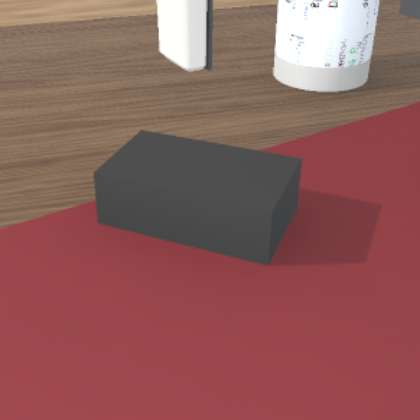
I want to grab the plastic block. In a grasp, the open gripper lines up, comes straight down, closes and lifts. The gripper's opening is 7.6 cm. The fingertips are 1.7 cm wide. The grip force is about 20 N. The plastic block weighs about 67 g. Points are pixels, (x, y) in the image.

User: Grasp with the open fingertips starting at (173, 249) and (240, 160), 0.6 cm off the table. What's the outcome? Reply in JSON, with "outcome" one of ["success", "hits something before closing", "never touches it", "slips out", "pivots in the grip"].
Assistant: {"outcome": "success"}
